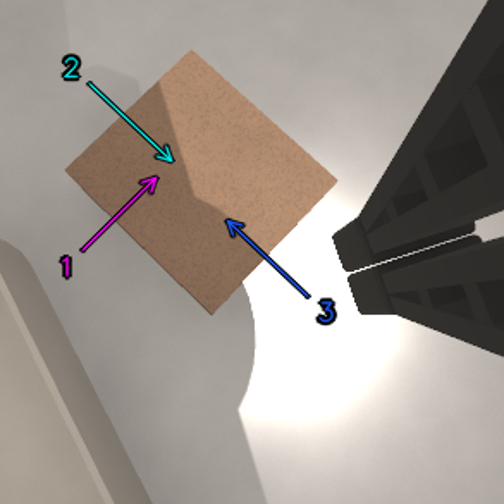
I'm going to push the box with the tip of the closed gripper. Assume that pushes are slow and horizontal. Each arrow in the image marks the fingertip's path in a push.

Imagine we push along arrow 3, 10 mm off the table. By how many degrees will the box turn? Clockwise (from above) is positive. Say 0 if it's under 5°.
0
